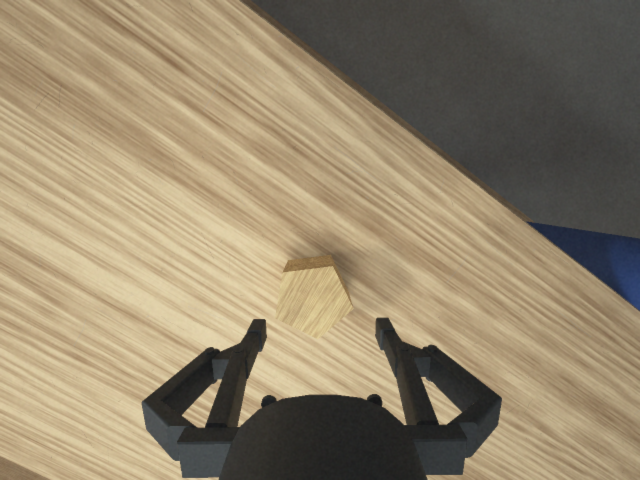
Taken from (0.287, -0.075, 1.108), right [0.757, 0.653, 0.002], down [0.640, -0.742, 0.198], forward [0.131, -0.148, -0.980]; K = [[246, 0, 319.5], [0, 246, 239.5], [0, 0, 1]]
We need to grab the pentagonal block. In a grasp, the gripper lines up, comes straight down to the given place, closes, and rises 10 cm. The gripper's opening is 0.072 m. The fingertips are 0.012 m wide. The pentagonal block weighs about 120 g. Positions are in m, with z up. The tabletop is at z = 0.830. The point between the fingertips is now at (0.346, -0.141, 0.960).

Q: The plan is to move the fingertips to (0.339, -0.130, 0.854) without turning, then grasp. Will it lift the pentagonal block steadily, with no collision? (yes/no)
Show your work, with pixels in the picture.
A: Open fingertips: (289, 263) and (356, 262)
Their height above the table: 0.024 m
Way in: a finger hits the pentagonal block at (286, 275).
Answer: no
